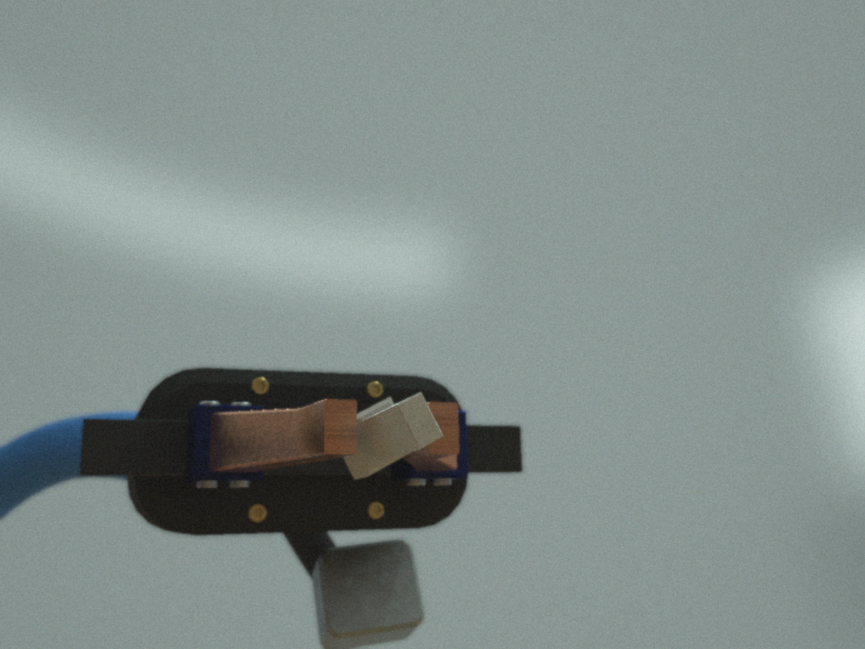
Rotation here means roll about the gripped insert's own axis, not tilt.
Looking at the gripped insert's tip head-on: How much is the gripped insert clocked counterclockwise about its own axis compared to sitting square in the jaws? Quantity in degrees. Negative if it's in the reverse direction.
27

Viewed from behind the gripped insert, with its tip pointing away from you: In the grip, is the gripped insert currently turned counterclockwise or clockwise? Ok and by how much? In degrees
Clockwise, 27°

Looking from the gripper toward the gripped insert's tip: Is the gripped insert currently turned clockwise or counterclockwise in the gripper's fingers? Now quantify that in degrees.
Clockwise, 27°
